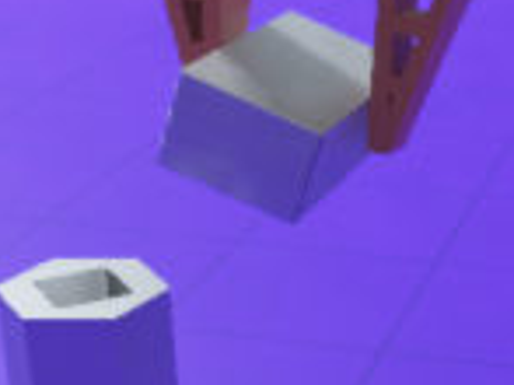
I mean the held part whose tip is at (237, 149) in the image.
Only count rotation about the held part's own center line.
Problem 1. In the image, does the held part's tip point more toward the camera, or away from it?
Toward

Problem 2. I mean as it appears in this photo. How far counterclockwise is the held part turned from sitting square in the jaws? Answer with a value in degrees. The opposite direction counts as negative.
-15

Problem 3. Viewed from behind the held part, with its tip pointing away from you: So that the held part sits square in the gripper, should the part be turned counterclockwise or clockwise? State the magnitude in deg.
Clockwise, 15°
